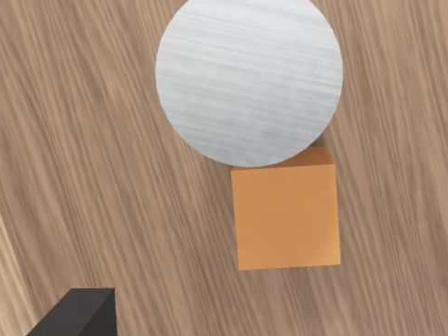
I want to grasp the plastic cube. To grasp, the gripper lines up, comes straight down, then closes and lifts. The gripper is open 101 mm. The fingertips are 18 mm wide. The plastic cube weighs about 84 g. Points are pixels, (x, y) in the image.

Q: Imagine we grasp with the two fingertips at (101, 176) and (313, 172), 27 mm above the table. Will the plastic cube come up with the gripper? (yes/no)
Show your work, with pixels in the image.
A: Way in: a finger hits the plastic cube at (335, 164).
Answer: no
